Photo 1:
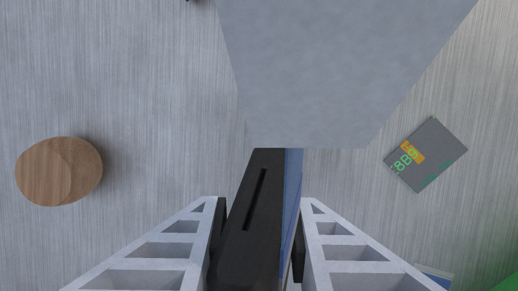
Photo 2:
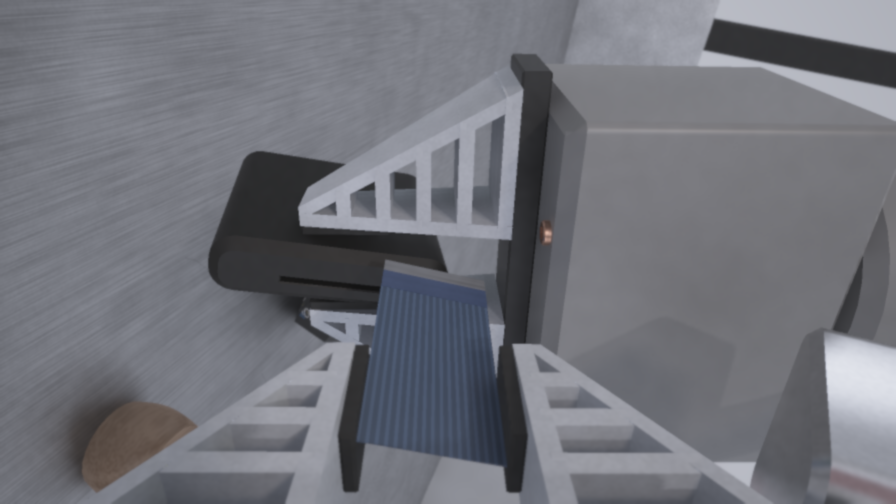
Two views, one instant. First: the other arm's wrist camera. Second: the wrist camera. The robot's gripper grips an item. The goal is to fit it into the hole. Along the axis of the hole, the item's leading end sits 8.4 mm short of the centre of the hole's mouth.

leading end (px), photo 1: x=290, y=247
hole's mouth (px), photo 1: x=255, y=195
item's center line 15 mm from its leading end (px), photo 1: x=294, y=180
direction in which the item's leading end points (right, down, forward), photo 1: [0.00, 0.88, 0.48]
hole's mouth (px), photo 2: x=331, y=284
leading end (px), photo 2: x=435, y=271
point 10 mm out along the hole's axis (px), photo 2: x=330, y=311
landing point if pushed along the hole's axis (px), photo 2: x=429, y=251
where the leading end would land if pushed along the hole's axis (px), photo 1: x=288, y=273
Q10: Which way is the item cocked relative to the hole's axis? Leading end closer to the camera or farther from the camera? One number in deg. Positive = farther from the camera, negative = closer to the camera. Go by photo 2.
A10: 1.7
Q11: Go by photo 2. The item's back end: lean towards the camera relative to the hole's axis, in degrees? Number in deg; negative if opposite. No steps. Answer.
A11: 1.7
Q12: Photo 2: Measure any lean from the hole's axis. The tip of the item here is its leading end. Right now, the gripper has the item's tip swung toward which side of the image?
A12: Right
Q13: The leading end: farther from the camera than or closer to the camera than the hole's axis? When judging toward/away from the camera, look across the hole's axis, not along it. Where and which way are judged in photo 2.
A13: closer
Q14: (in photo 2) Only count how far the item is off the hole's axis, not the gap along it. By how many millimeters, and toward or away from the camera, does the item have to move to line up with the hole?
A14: 5 mm away from the camera.
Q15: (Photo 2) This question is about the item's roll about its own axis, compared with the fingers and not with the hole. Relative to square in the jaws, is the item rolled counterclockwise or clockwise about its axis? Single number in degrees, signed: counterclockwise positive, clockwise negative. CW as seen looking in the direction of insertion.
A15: -13.4
